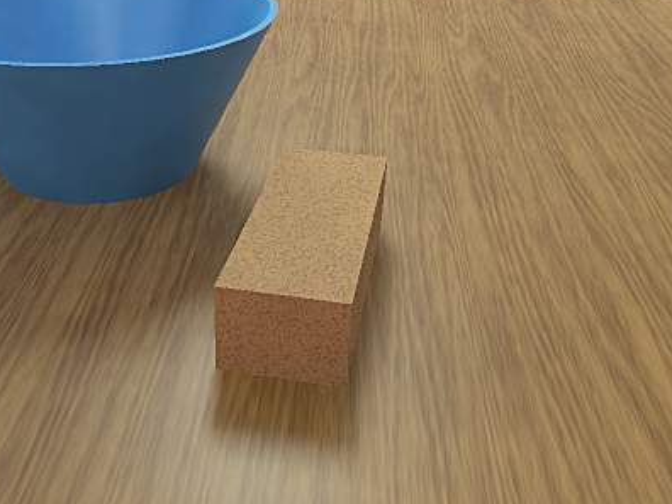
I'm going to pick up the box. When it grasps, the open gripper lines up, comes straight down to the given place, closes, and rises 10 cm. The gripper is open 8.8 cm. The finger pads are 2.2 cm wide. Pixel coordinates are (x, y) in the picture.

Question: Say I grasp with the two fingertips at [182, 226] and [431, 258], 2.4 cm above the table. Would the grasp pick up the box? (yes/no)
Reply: yes
